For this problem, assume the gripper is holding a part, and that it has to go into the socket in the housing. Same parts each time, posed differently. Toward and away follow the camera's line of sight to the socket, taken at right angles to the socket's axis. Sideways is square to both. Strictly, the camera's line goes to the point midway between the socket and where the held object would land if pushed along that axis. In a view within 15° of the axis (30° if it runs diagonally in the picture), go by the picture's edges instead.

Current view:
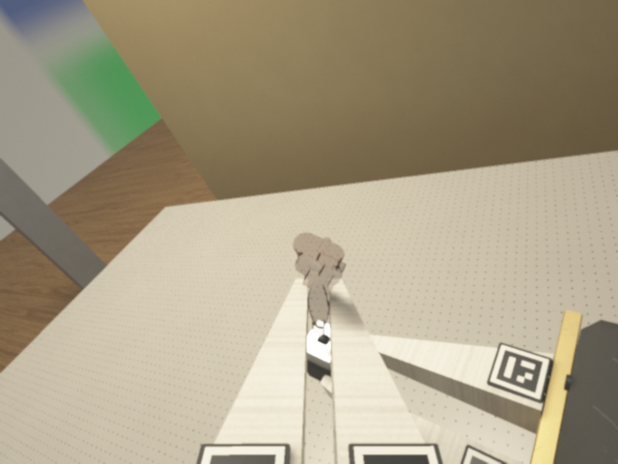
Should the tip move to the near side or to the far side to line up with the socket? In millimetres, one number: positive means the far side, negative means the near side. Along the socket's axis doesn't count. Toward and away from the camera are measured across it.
2
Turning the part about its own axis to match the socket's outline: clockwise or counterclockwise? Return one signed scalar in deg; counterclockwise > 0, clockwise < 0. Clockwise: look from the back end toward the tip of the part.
-3
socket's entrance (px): (323, 340)
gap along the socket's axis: 8 mm

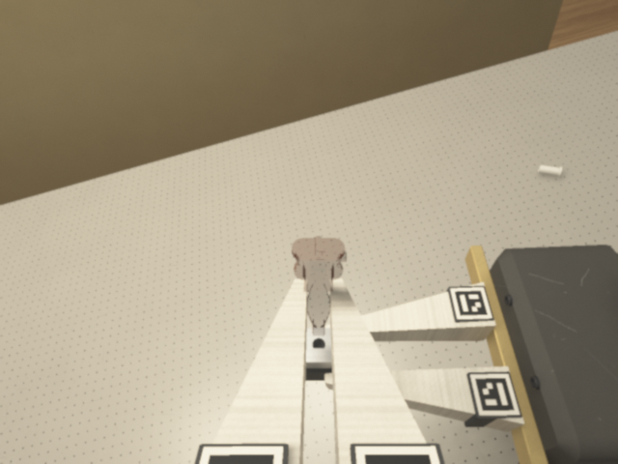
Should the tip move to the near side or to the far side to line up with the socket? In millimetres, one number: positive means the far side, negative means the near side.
0
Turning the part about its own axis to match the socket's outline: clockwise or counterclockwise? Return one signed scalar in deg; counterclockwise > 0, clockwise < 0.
0
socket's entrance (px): (318, 344)
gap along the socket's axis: 13 mm

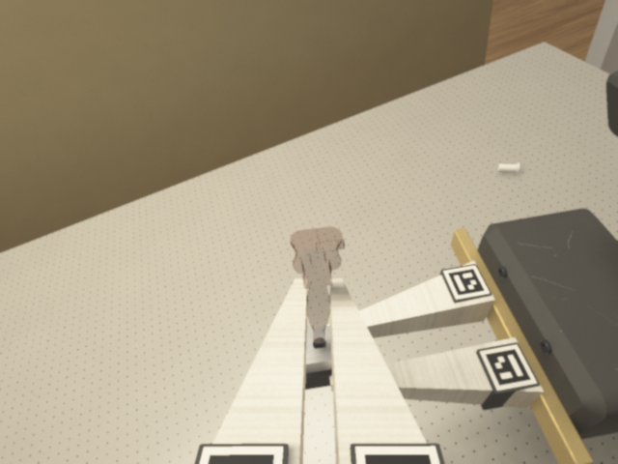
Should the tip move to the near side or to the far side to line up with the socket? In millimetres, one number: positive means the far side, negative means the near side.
0
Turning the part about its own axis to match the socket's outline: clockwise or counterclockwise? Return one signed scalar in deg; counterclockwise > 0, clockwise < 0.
0
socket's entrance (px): (319, 343)
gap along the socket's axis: 3 mm

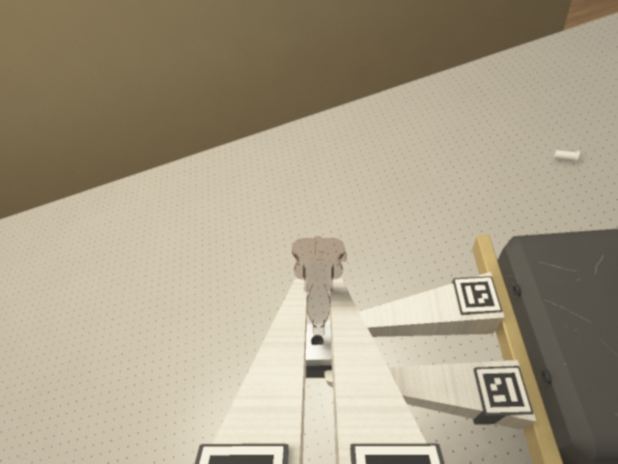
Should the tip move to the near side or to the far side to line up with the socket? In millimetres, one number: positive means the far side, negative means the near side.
-1
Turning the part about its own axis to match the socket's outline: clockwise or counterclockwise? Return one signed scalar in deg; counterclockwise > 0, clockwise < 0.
0
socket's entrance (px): (317, 341)
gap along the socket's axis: 7 mm

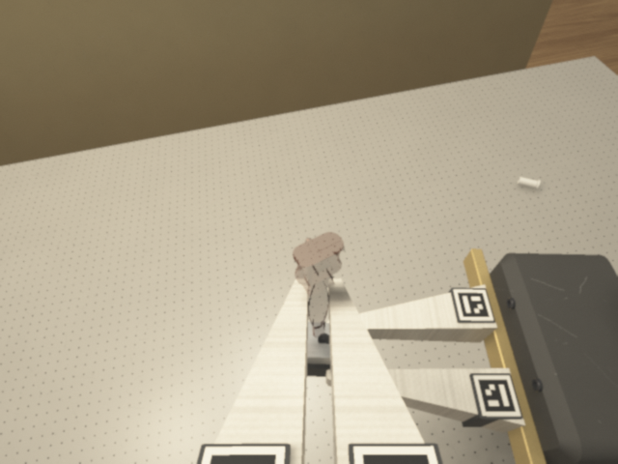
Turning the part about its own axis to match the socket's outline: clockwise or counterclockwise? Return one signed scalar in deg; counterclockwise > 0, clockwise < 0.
-29
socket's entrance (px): (324, 339)
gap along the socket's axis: 6 mm

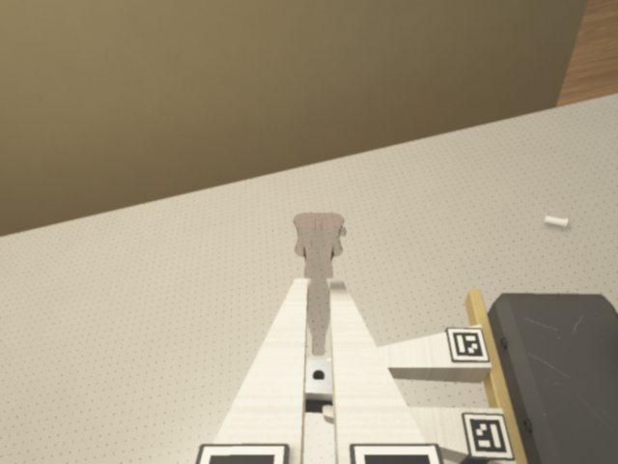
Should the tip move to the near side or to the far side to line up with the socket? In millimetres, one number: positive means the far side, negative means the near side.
3
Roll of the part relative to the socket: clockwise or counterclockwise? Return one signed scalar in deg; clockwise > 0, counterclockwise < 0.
-3
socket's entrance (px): (318, 375)
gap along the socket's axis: 30 mm

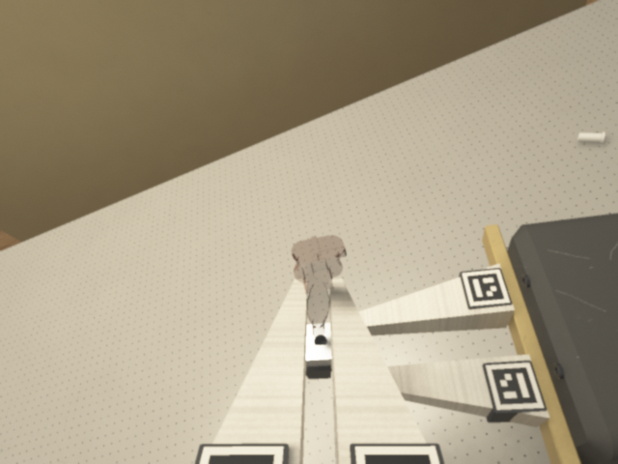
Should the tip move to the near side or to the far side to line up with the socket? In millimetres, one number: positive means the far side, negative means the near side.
-1
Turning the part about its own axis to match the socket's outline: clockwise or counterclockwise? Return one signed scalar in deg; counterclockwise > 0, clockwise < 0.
-13
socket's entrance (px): (320, 341)
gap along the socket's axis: 6 mm

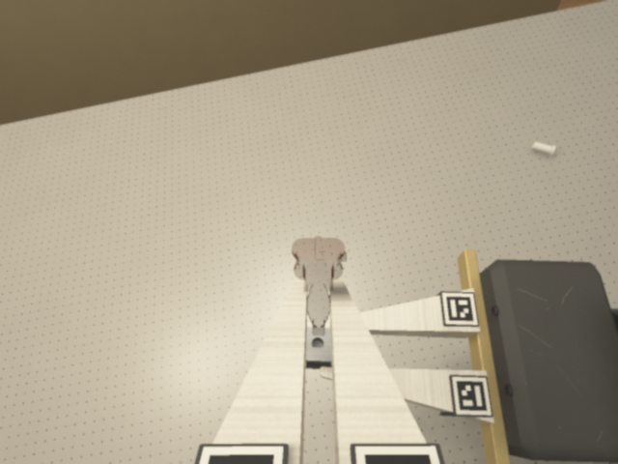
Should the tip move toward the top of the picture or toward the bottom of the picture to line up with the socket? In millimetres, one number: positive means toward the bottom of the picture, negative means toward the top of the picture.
0
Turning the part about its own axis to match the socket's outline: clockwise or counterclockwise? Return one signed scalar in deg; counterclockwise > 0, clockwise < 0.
-1
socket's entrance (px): (317, 343)
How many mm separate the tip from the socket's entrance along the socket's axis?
Hard to tell from nearly end-on: probably 13 to 32 mm. A side view would help.
